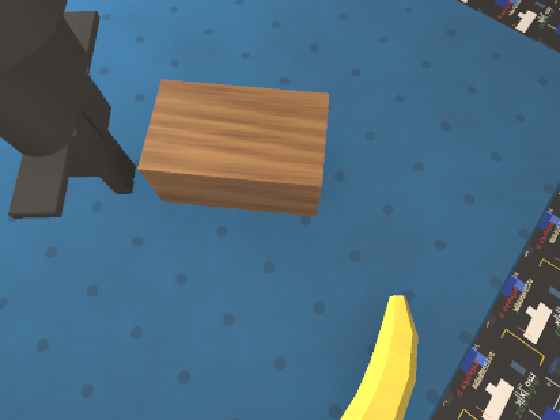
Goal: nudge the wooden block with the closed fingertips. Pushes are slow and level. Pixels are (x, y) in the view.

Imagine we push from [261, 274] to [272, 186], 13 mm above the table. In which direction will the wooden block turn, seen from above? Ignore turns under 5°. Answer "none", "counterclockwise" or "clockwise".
counterclockwise
